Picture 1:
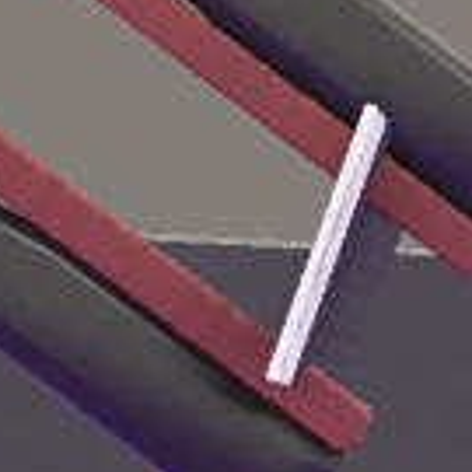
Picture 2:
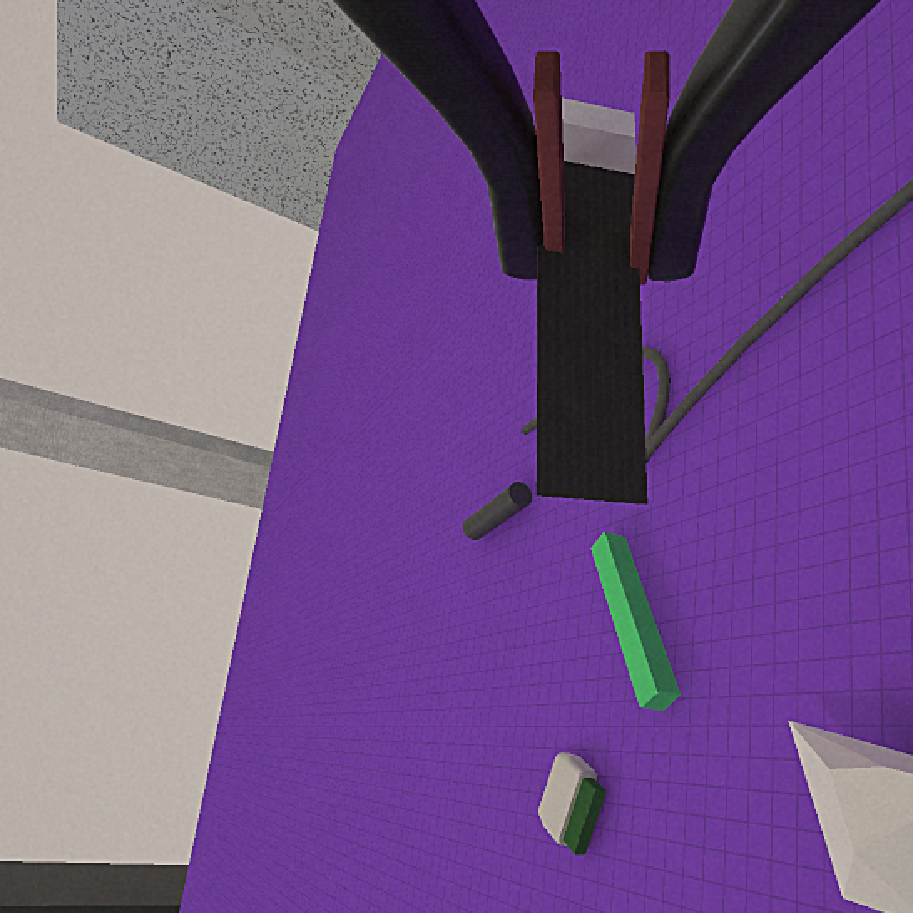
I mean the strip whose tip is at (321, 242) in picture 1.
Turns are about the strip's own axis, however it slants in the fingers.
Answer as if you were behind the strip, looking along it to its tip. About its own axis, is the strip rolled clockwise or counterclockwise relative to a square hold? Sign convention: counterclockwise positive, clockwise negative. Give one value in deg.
-17

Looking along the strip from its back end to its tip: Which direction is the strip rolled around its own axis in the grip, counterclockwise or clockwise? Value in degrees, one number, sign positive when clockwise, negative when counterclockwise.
17

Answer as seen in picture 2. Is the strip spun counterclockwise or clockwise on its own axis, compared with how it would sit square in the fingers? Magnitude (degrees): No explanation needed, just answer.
Clockwise, 17 degrees

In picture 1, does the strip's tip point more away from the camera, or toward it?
Toward

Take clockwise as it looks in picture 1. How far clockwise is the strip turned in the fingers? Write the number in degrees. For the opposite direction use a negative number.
-17
